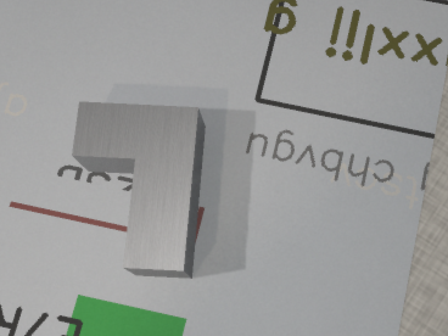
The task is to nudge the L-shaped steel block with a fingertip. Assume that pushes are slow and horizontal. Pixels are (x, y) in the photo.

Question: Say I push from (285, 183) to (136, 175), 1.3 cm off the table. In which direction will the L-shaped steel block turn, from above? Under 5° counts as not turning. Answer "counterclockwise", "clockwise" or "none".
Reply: none
